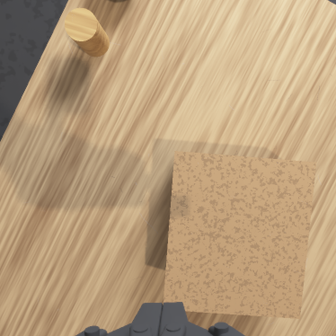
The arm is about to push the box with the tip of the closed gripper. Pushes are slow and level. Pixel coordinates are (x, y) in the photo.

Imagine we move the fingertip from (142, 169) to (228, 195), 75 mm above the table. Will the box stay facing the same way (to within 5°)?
No.
